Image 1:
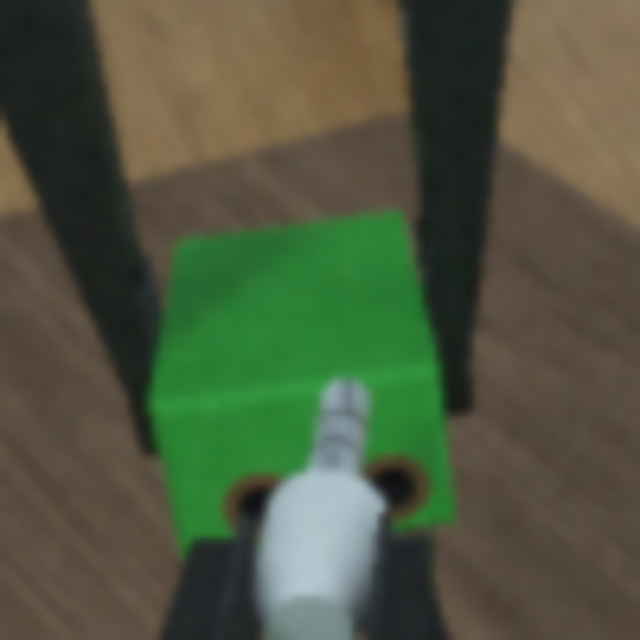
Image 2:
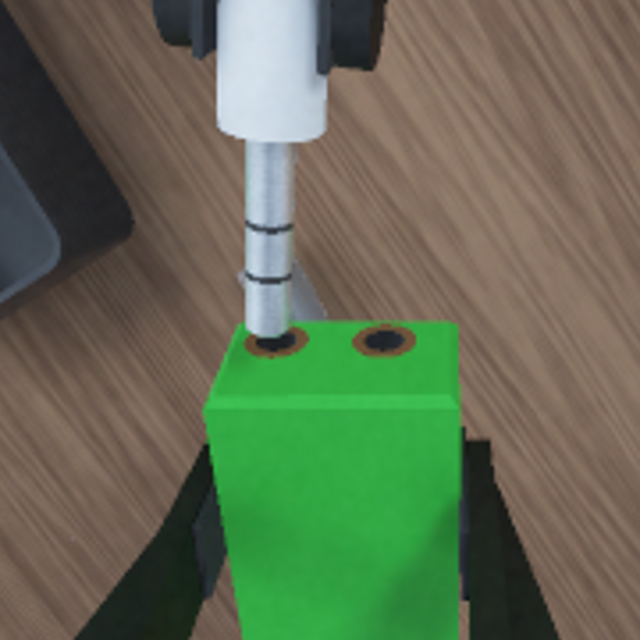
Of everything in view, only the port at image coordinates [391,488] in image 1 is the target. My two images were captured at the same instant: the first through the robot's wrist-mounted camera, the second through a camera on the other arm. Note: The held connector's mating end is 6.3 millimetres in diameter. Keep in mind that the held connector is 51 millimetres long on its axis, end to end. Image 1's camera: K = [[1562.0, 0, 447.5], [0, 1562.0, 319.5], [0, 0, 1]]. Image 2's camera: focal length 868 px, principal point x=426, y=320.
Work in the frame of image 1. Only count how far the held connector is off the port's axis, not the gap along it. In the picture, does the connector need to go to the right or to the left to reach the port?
It needs to go to the right.
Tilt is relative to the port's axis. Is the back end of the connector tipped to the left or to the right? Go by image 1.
left
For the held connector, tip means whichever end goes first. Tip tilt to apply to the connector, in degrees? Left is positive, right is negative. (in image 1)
+7°
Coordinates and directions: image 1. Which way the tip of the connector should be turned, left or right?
It should be turned to the left.
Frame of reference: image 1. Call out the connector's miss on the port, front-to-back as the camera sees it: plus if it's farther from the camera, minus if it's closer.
-22.9 mm
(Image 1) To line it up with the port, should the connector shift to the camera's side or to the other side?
the other side
